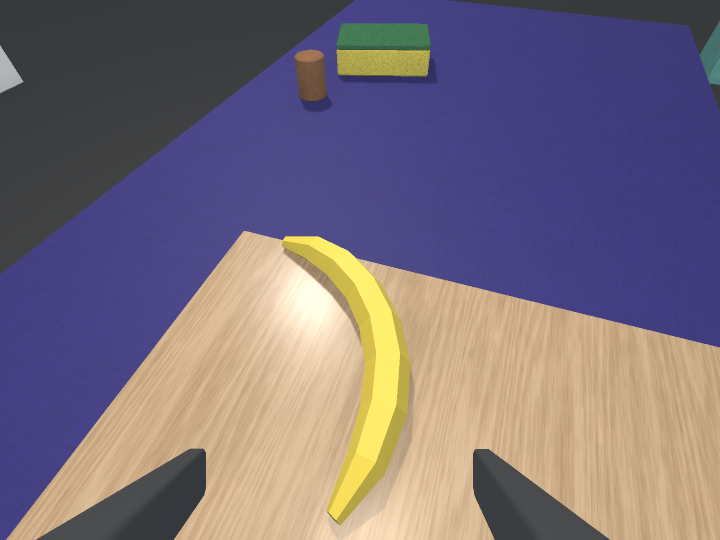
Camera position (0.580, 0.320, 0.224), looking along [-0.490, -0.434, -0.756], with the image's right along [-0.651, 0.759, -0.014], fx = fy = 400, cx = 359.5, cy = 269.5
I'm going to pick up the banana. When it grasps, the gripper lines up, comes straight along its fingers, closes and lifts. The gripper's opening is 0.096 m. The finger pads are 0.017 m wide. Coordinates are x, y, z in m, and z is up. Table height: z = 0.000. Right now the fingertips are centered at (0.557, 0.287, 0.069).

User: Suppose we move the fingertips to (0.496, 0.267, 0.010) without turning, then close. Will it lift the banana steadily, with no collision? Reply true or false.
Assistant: true

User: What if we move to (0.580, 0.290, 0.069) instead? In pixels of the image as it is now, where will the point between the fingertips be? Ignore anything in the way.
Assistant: (297, 535)
